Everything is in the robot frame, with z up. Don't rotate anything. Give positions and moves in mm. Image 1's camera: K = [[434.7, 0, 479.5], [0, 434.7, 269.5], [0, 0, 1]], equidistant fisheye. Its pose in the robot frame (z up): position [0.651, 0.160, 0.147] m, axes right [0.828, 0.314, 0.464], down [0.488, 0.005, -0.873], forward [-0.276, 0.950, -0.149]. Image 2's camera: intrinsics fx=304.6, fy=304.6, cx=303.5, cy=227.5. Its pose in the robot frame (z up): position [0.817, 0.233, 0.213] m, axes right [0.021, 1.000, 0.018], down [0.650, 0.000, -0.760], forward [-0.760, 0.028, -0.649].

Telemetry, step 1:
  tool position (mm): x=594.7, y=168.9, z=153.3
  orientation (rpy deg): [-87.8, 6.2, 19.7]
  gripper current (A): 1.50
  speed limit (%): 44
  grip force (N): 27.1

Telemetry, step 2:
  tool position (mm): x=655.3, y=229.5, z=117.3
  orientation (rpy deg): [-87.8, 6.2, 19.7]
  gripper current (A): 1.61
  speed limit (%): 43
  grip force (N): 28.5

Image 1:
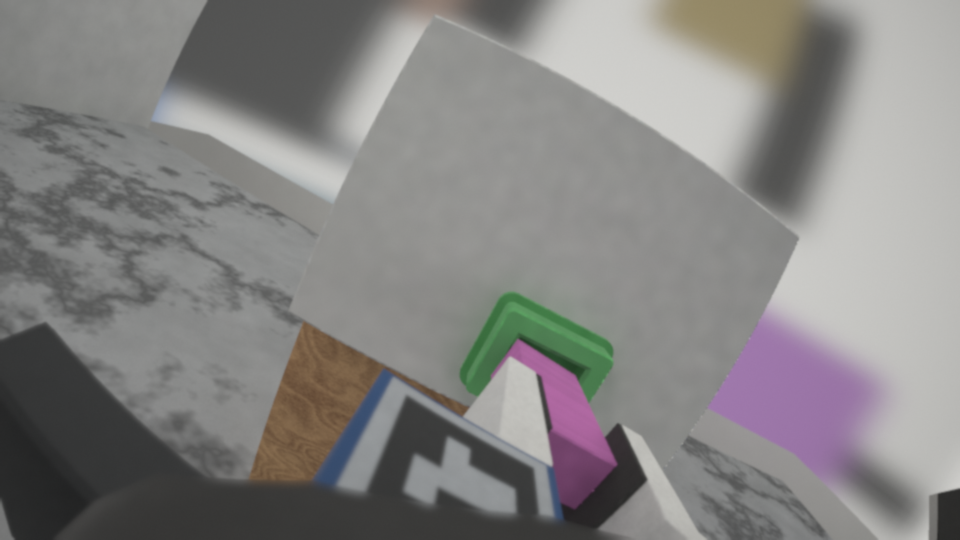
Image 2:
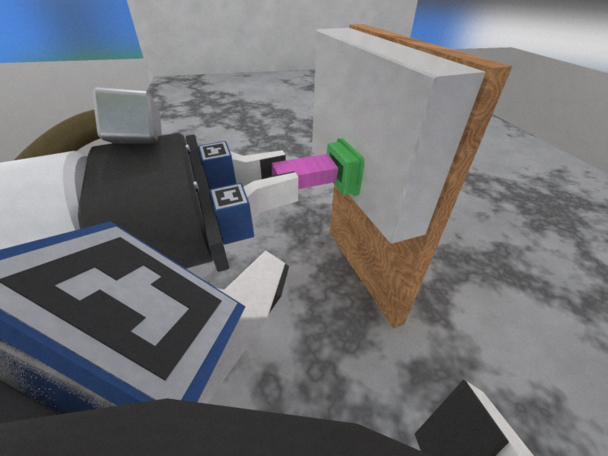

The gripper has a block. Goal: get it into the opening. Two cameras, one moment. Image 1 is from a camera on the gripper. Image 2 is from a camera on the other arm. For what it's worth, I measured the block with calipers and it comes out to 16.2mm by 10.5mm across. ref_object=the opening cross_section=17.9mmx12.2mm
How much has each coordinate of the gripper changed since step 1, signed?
x=60.6, y=60.6, z=-36.0
